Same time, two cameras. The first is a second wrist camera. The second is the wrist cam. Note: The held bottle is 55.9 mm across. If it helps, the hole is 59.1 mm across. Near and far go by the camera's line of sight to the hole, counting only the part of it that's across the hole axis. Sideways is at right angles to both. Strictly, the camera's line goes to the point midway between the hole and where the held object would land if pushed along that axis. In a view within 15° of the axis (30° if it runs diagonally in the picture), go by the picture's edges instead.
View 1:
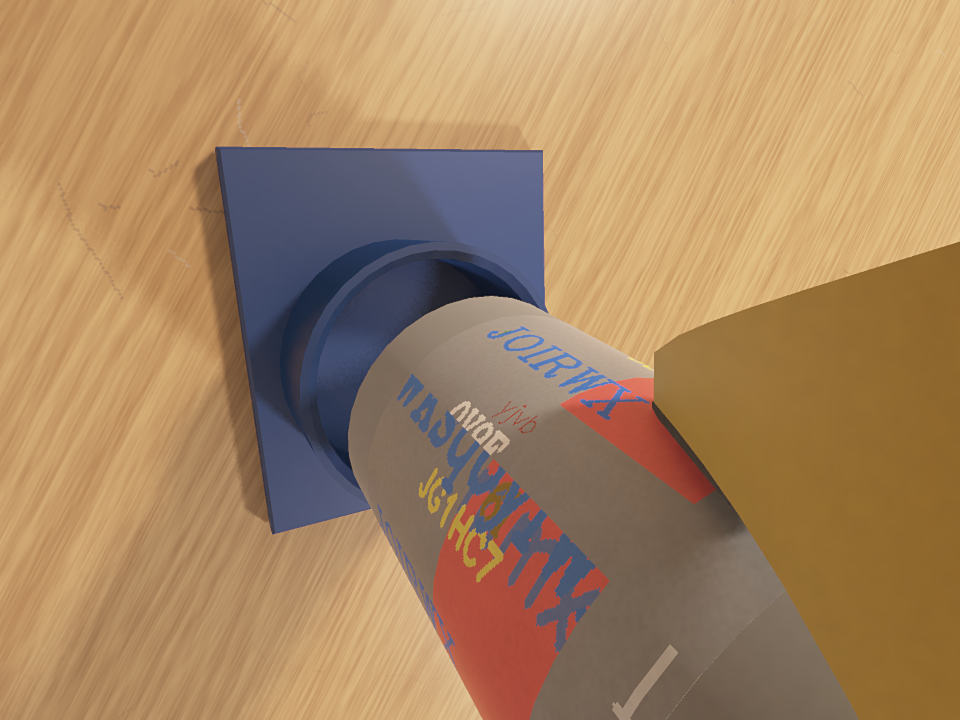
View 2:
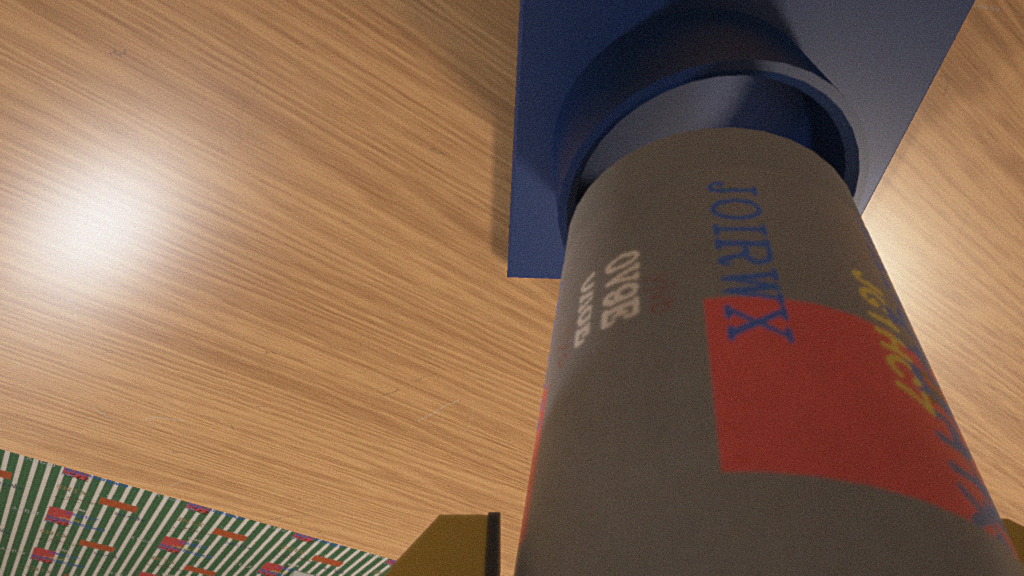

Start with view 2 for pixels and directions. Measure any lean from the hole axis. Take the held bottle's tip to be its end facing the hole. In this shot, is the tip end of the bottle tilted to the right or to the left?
It's tilted to the right.

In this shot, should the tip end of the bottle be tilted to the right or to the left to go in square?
It should be tilted to the left.

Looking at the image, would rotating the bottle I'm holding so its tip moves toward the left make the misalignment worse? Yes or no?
No

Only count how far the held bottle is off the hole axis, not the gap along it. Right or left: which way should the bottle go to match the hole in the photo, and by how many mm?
Right, 3.8 mm

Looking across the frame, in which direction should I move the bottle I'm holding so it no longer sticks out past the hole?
To the right.

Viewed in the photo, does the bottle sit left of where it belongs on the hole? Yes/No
Yes

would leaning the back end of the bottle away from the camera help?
yes

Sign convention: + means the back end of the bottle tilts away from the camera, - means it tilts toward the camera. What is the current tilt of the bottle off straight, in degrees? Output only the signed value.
-5

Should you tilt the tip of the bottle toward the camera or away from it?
toward
